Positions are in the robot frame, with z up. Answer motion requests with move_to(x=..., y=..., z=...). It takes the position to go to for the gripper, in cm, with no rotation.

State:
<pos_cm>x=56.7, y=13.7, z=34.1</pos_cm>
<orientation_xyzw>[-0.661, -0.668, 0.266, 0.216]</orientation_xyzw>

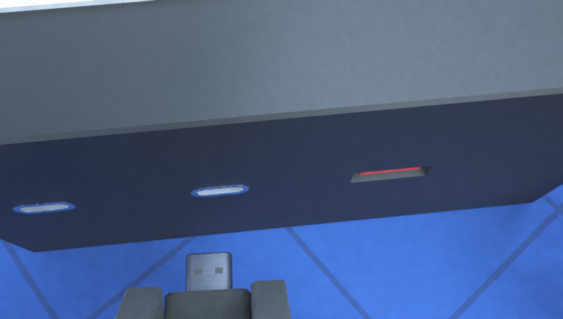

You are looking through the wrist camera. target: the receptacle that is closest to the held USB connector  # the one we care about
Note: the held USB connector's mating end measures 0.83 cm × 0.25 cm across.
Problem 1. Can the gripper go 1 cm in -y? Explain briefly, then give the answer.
Now at x=56.7, y=13.7, z=34.1
Move by x=0.0, y=-1.0, z=0.0
x: 56.7 + 0.0 = 56.7
y: 13.7 - 1.0 = 12.7
z: 34.1 + 0.0 = 34.1
=> move_to(x=56.7, y=12.7, z=34.1)

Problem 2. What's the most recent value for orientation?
[-0.661, -0.668, 0.266, 0.216]
